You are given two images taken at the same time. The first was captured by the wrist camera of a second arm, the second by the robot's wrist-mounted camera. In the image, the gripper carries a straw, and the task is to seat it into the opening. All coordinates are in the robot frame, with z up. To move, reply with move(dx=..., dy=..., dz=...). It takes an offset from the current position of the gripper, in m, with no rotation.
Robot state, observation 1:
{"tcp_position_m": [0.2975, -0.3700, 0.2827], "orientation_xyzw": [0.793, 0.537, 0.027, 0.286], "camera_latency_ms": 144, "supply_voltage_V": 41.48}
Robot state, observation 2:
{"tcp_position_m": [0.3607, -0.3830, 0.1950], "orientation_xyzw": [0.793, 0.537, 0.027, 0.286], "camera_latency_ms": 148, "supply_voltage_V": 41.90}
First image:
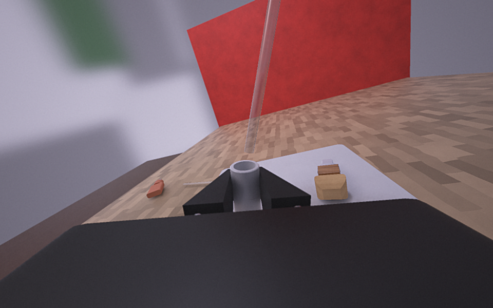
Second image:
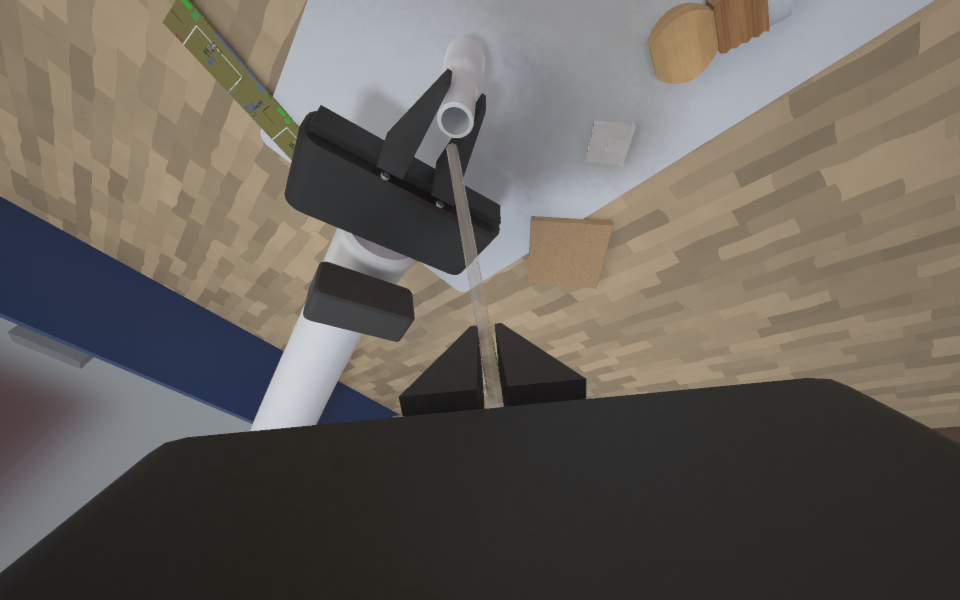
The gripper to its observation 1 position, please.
move(dx=-0.0632, dy=0.0130, dz=0.0877)

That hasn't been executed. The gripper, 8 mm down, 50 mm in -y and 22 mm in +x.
move(dx=0.0220, dy=-0.0500, dz=-0.0080)
